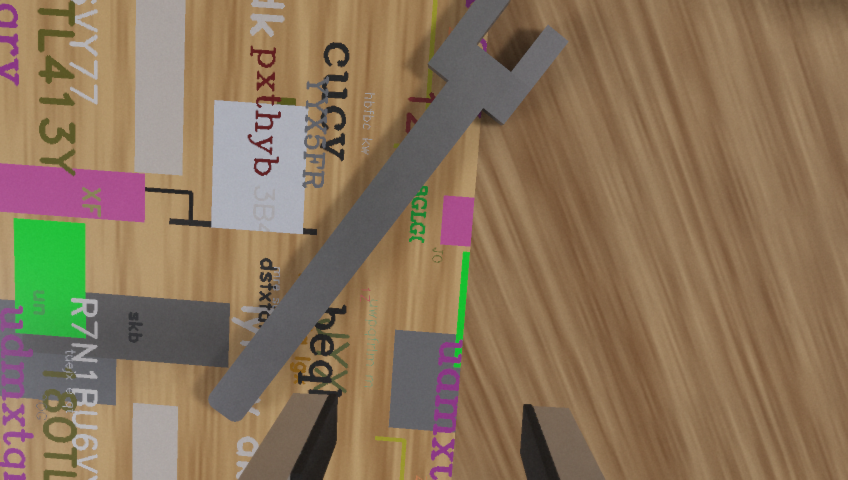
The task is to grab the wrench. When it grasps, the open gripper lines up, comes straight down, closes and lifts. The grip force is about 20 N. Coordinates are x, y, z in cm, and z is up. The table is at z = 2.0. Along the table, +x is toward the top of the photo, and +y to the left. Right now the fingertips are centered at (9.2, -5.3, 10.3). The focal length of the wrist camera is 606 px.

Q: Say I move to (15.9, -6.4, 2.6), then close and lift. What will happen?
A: A finger hits the wrench on the way in.

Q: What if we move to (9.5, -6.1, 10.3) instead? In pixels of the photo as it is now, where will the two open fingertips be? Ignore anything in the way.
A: (369, 405) and (554, 416)

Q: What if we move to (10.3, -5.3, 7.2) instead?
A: (354, 338) and (508, 346)

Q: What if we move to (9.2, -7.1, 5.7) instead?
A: (417, 359) and (559, 366)
